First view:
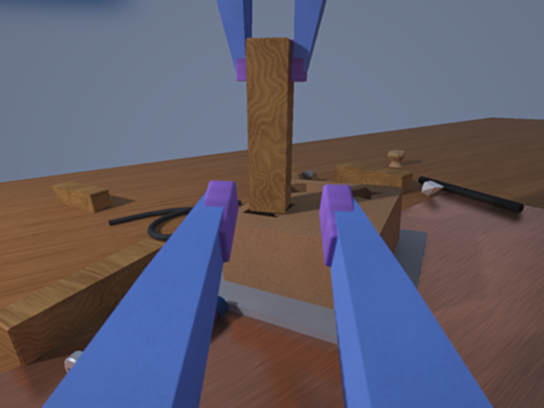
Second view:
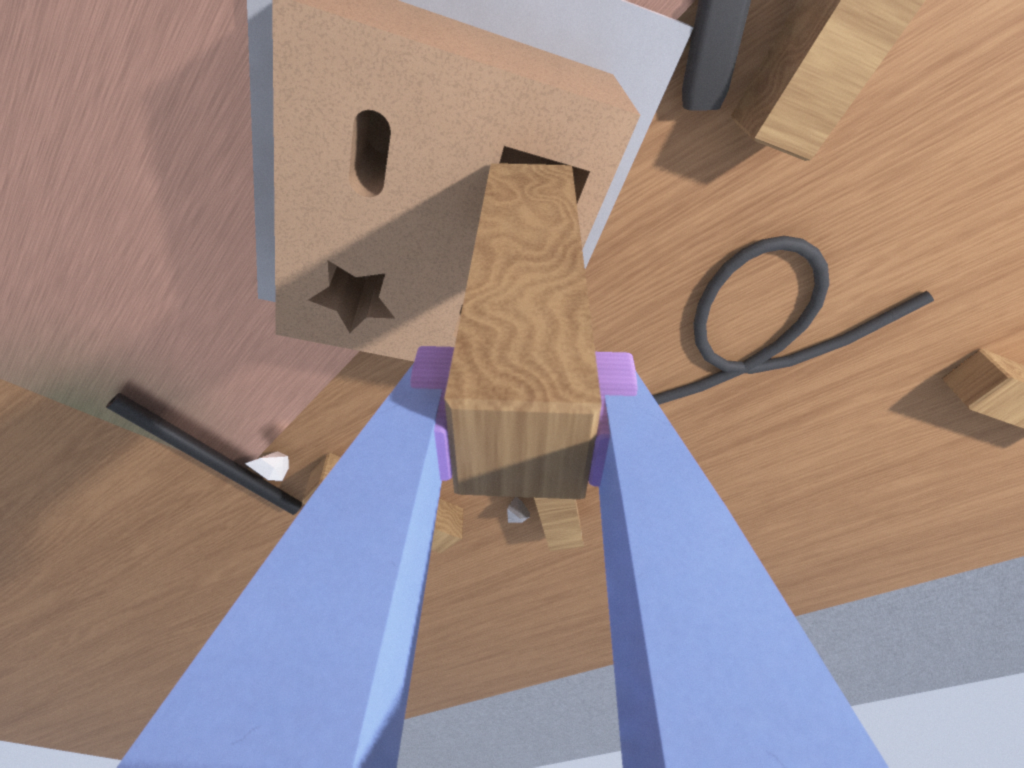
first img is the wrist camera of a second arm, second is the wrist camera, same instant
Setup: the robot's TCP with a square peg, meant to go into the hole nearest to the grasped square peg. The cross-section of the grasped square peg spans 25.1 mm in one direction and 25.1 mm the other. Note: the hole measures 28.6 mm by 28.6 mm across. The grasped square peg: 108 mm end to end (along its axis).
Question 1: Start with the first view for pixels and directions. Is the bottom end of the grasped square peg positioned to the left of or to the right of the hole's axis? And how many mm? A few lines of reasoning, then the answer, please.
Tip at (270, 206), hole at (269, 208)
Gap along the axis ≈ 1.4 mm
Pushed straight in, it lands at (270, 208)
Its miss has a component of 1.7 px to the right
Scale that way ≈ 1.37 px/mm
Offset = 1.7 / 1.37 = 1.2 mm
=> right, 1.2 mm
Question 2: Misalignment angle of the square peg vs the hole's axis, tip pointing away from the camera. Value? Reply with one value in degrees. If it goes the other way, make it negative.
3
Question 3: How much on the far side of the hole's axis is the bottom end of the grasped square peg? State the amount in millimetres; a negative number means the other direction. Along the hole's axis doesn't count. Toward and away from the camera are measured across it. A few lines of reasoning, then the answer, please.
The first view: tip at (270, 206), hole at (269, 208)
The second view: tip at (529, 202), hole at (533, 201)
Let g be the gap along the axis, d the offset away from the first view's camera, and s the offset to the right in the first view
s ≈ 1.2 mm
In the first view it looks 1.1 mm out along the axis: 0.94 g + 0.34 d = 1.1
In the second view it looks 0.1 mm out along the axis: 0.42 g + 0.91 d + 0.06 s = 0.1
Solving: g = 1.4 mm, d = -0.6 mm
=> -0.6
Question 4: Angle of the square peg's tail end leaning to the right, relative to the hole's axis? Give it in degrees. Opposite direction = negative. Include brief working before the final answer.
Tip at (270, 206)
50 mm back along its center line: (271, 137)
If it were straight, that would be at (266, 137)
The difference has a component of 5.0 px to the right
At about 1.49 px/mm, that's 5.0 / 1.49 = 3.4 mm
Its tail end leans asin(3.4 / 50) = 4° that way, so its tip points to the left
=> 4
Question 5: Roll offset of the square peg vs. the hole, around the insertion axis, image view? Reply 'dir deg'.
ccw 16
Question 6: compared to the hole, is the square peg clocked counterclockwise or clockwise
counterclockwise
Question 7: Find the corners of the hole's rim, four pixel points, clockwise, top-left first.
(242, 212), (262, 200), (295, 204), (277, 217)
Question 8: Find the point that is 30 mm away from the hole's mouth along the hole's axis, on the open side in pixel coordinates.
(266, 168)
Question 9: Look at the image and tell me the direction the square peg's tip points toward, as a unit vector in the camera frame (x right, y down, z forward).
[-0.01, 0.93, 0.37]
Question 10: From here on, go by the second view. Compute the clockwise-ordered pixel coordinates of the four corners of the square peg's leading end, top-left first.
(495, 165), (567, 167), (562, 235), (495, 233)
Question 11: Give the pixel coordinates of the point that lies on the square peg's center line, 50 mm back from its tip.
(527, 282)
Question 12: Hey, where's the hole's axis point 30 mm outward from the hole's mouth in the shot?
(540, 246)
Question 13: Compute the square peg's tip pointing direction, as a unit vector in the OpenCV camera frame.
[0.04, -0.67, 0.74]
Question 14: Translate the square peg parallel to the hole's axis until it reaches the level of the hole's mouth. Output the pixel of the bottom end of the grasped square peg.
(529, 200)
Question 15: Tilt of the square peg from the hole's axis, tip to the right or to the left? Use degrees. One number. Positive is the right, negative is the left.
4
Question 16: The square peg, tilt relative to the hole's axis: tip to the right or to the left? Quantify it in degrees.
right, 4°
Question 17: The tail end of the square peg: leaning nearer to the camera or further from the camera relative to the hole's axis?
nearer
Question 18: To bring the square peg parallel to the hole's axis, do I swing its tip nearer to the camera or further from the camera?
nearer
